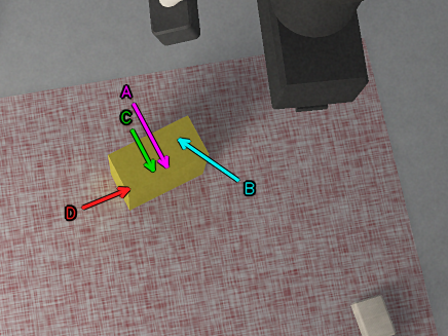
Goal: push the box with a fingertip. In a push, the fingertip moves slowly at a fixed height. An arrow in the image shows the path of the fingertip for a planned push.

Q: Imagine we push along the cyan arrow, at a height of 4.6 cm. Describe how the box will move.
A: It slides, and turns counterclockwise by about 25° (seen from above).
